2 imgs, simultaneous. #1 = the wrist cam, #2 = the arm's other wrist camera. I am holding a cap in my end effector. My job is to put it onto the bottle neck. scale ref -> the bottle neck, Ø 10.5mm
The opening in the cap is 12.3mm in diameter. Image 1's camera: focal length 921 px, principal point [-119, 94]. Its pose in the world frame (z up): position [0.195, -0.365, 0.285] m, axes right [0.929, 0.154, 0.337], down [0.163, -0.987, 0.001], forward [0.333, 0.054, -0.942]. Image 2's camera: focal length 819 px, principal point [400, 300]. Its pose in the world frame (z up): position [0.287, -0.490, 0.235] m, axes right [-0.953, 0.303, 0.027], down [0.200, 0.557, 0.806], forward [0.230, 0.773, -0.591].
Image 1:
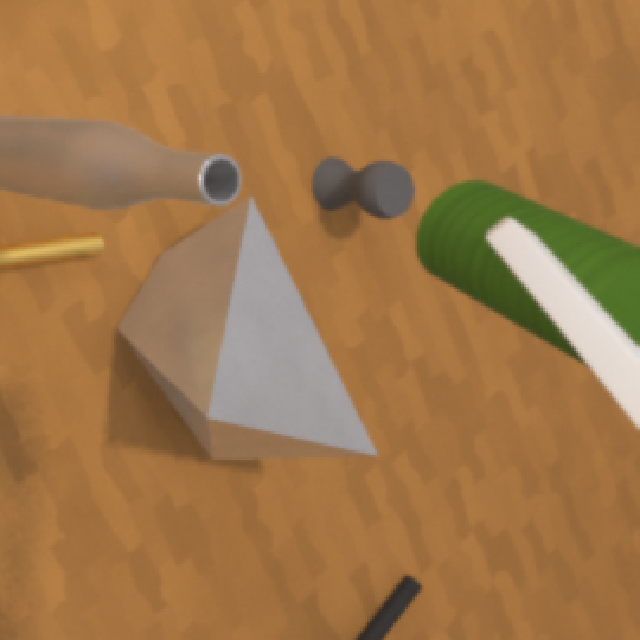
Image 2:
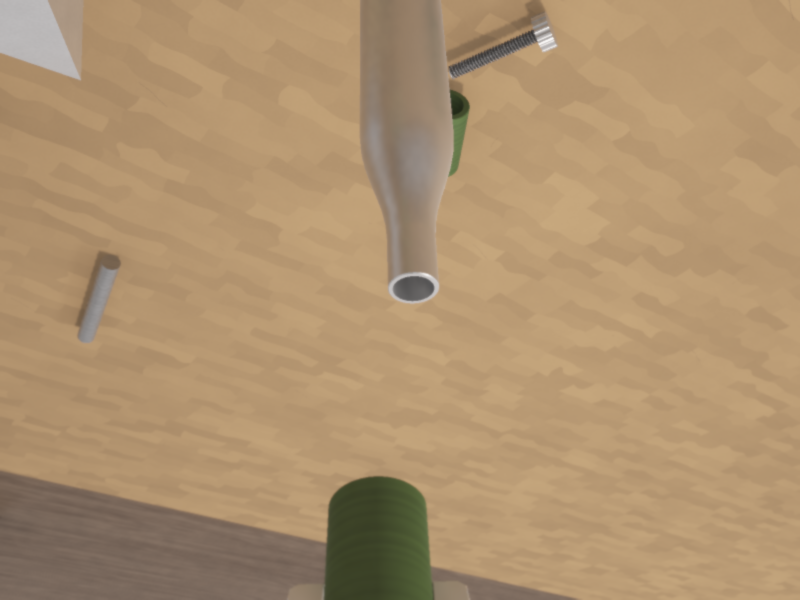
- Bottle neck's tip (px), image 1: [221, 180]
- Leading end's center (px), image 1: [461, 229]
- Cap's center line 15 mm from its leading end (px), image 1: [545, 272]
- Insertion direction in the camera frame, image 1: [-0.34, 0.00, 0.94]
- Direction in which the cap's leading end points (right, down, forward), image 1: [-0.19, -0.26, 0.95]
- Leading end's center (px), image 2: [377, 507]
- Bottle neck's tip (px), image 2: [413, 288]
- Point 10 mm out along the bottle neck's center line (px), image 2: [415, 329]
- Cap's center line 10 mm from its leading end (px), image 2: [378, 558]
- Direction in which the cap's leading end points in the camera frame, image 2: [-0.03, -0.60, 0.80]
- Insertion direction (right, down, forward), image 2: [-0.03, -0.81, 0.59]
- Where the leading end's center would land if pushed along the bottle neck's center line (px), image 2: [375, 289]
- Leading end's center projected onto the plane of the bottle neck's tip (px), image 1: [248, 197]

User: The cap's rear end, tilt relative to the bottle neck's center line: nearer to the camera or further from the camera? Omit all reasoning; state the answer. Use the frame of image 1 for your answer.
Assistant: Nearer

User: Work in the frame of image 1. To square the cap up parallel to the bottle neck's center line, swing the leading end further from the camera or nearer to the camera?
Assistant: Nearer

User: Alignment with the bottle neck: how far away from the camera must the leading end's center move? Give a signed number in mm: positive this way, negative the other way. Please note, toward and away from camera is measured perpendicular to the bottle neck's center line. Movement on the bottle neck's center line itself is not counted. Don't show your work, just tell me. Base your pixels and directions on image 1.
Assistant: -7.3

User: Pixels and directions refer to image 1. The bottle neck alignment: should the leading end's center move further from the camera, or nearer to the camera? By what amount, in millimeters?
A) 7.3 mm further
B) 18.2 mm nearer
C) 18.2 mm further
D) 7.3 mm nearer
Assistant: D
